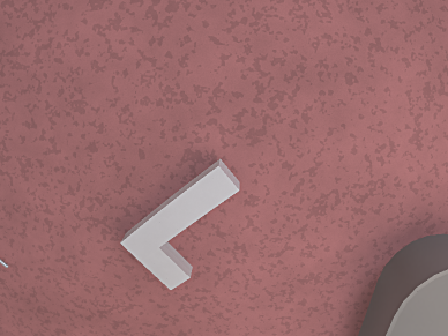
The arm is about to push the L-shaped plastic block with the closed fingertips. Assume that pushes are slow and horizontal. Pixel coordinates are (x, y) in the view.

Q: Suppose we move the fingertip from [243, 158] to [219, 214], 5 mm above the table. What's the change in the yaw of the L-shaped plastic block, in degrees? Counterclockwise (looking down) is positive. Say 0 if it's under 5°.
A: -15
